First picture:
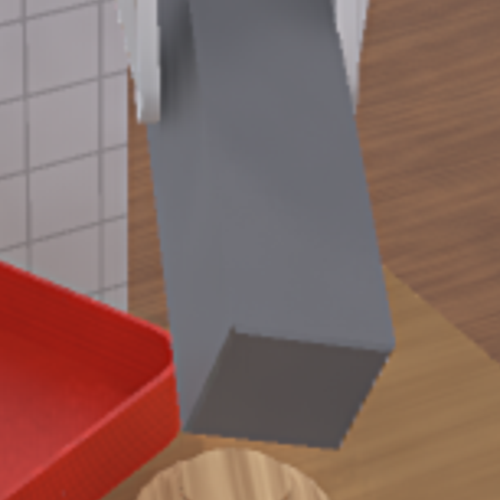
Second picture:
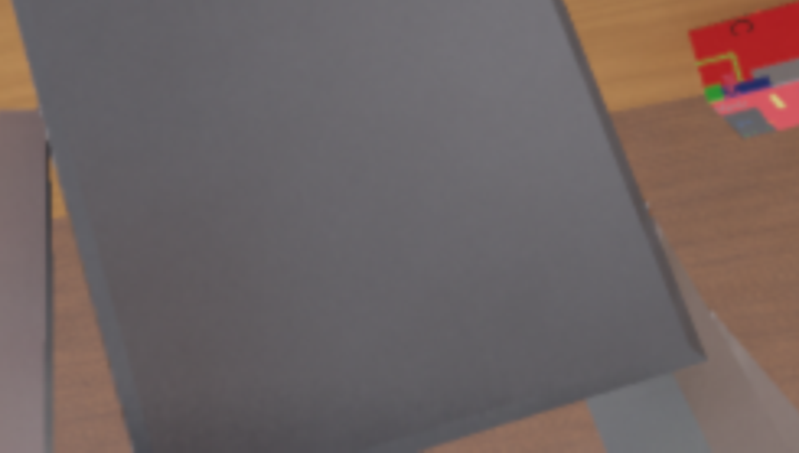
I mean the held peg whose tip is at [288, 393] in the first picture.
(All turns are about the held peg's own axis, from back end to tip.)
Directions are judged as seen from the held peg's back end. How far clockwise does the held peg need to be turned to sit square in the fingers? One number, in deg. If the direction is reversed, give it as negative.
14
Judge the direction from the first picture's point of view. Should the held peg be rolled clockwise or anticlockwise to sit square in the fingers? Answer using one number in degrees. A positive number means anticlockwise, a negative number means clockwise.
14
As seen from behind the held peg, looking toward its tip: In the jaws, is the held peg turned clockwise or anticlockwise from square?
Anticlockwise
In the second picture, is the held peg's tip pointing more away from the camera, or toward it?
Away
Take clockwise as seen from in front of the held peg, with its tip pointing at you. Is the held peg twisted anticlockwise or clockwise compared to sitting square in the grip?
Clockwise
